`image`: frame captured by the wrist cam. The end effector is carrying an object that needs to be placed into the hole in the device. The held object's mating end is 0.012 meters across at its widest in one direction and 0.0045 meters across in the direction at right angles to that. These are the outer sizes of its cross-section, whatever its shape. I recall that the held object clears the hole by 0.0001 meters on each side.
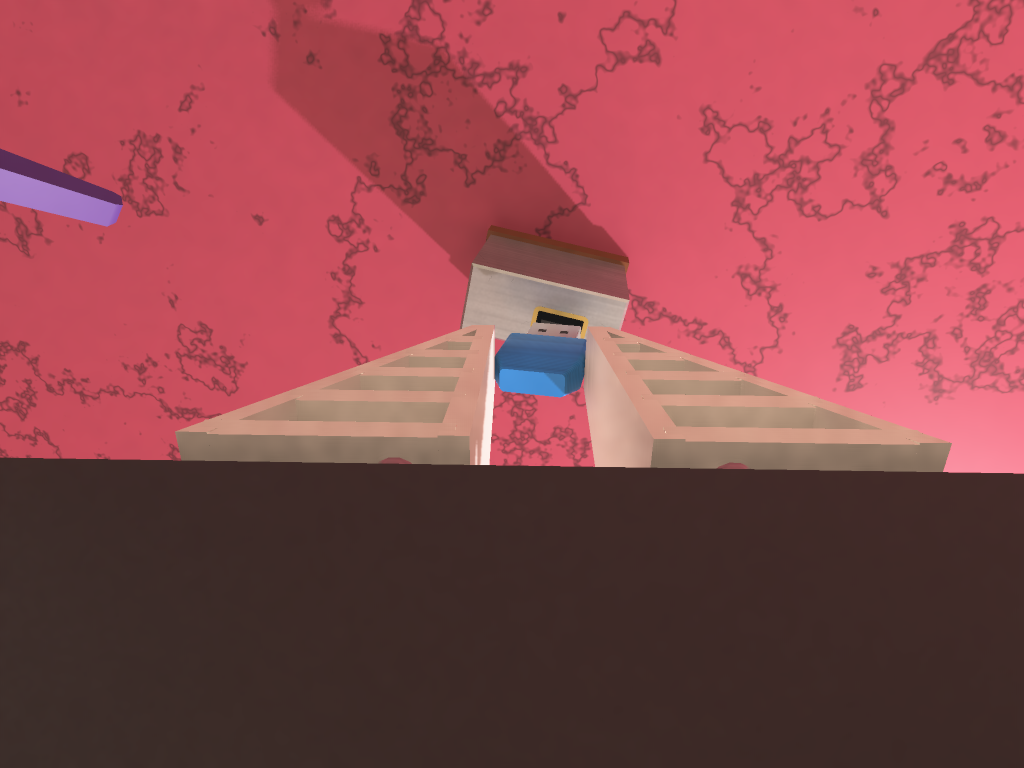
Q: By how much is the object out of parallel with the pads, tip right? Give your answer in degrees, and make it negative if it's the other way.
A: 12

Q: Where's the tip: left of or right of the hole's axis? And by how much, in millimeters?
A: Left, 0.3 mm

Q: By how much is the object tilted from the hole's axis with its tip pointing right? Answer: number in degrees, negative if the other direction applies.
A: 6

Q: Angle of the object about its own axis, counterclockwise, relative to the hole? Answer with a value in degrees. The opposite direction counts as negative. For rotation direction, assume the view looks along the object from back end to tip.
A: 11

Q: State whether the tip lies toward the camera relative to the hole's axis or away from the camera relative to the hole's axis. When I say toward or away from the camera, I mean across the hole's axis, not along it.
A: Toward

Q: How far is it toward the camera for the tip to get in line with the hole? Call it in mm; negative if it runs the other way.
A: -1.1

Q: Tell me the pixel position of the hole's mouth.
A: [559, 324]

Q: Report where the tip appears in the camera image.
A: [556, 332]

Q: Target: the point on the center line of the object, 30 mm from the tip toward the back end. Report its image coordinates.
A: [533, 379]

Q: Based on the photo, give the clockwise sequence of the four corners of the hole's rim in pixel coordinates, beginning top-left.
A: [538, 310], [584, 321], [579, 337], [534, 326]

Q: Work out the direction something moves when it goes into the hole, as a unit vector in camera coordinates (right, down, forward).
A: [0.12, -0.42, 0.90]

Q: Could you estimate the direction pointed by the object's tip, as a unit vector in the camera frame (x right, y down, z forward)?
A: [0.22, -0.39, 0.89]

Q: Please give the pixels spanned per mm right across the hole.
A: 3.8

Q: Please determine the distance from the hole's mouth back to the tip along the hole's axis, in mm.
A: 9.5 mm

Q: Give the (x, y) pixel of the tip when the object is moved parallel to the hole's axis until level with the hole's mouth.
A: [558, 319]
